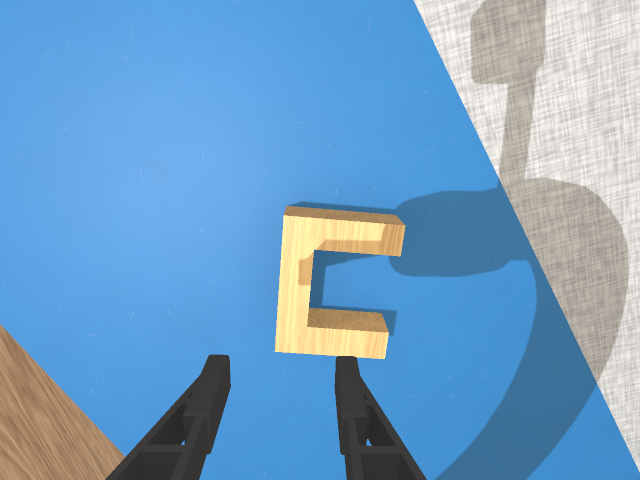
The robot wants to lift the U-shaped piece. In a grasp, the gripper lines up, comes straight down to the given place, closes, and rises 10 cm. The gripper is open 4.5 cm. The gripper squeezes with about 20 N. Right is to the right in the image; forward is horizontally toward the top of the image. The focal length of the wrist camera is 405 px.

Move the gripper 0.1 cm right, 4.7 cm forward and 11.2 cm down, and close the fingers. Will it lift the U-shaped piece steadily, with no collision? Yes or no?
No
